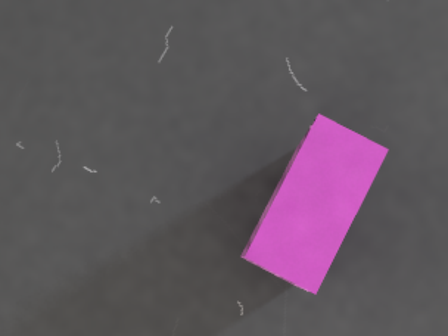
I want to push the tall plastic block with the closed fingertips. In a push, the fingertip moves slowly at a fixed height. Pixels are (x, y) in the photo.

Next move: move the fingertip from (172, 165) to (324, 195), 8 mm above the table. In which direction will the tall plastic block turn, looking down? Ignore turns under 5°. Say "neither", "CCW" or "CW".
CW
